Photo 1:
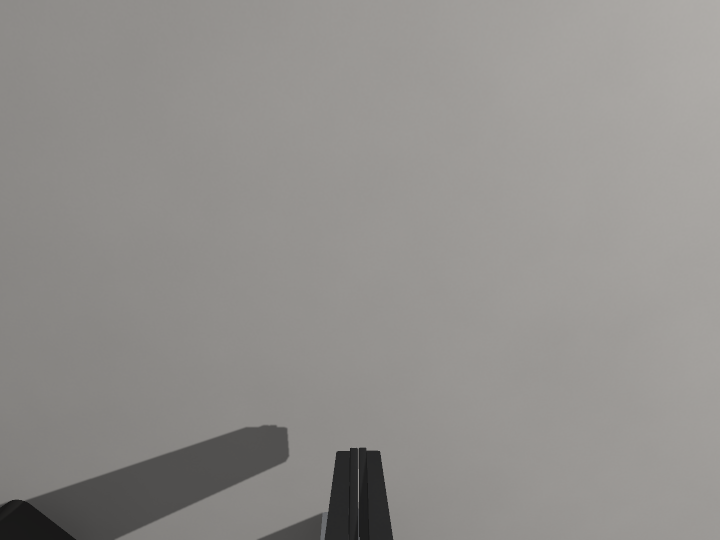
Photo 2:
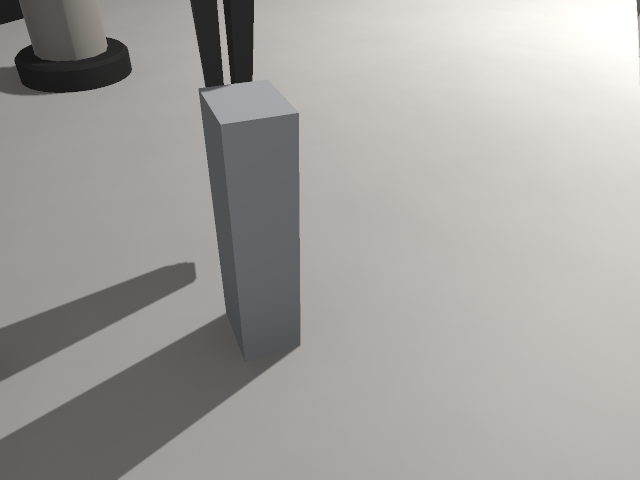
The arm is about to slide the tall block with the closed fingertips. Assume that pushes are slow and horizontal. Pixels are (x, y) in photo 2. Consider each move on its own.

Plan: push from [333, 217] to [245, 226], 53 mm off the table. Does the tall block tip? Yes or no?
Yes

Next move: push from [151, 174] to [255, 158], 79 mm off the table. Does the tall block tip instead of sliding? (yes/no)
yes
